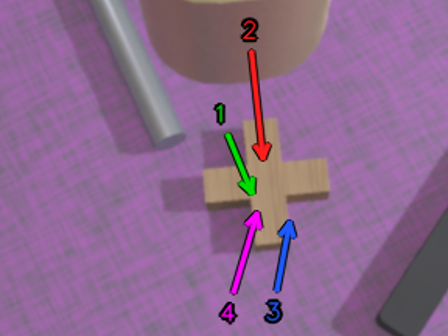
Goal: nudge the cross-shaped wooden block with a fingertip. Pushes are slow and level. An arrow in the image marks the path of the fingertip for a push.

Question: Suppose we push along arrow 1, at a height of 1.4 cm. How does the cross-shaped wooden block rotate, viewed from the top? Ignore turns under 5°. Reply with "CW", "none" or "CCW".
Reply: CCW
